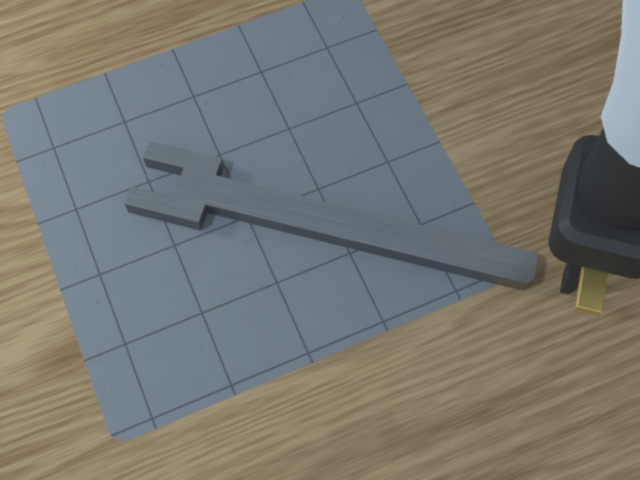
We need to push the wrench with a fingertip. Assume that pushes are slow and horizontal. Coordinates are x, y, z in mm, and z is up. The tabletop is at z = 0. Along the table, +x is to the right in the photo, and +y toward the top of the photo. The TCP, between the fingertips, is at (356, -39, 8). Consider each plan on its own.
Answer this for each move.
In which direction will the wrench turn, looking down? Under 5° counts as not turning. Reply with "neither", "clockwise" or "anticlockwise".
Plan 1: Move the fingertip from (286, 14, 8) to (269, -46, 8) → clockwise
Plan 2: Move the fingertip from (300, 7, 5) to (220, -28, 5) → clockwise
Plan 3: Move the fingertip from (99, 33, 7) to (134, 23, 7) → neither
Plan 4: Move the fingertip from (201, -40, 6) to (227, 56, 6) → anticlockwise
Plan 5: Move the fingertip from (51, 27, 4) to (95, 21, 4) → neither
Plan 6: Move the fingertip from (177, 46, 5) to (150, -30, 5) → anticlockwise
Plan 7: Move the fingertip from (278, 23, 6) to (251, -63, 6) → clockwise
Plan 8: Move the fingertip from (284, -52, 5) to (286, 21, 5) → anticlockwise
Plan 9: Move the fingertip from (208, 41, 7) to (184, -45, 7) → anticlockwise
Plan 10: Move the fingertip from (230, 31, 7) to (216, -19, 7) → clockwise
